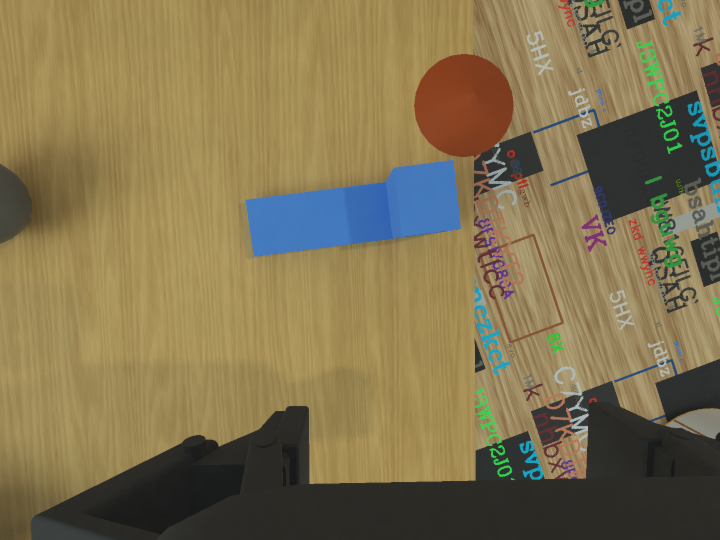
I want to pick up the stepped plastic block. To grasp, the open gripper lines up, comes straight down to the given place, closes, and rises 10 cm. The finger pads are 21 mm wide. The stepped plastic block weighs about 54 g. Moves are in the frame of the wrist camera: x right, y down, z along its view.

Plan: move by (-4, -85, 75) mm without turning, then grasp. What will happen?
It's held firmly, and lifts cleanly.
